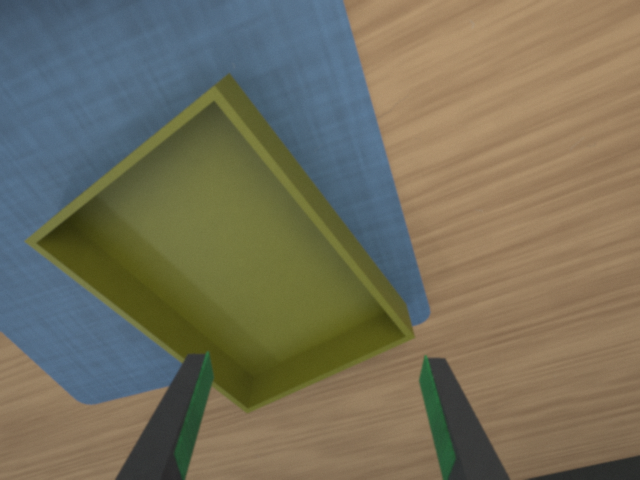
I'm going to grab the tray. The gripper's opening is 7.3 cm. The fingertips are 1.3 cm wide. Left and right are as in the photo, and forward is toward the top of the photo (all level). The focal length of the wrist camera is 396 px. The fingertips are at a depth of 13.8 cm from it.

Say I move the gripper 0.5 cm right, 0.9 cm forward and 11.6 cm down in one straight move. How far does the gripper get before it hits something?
About 9.8 cm

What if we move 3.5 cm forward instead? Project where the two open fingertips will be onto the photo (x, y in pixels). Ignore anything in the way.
[194, 286] and [436, 291]

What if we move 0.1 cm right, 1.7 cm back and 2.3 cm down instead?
[233, 348] and [408, 351]

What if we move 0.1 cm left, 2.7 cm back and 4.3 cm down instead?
[239, 330] and [392, 332]

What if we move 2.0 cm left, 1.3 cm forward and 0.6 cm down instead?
[151, 325] and [363, 328]
